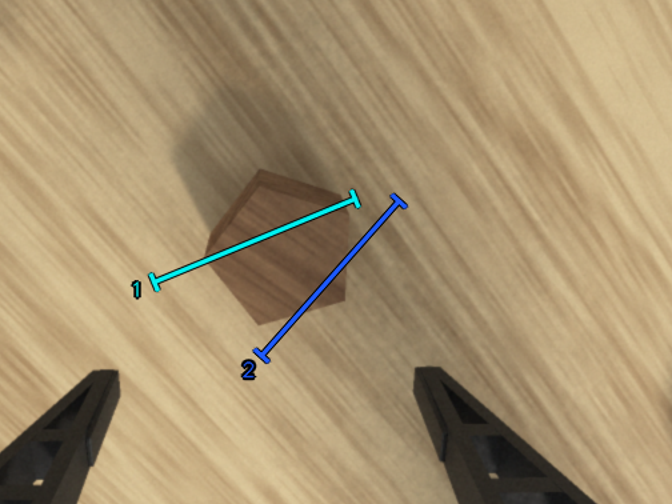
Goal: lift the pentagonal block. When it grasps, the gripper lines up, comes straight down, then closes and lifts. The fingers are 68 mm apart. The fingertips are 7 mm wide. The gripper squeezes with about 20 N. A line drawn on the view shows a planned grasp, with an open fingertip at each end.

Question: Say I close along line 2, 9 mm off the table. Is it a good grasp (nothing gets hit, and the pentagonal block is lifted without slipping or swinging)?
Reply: No
